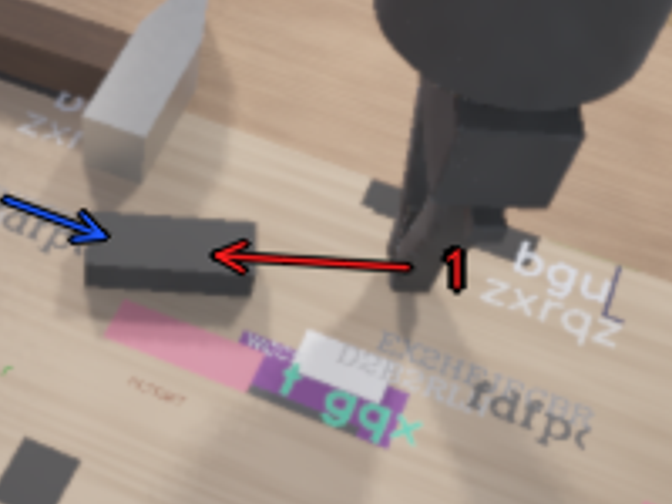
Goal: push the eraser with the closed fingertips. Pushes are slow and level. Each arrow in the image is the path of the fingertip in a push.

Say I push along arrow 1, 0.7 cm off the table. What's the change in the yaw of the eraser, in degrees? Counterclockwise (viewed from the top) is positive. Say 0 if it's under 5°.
0
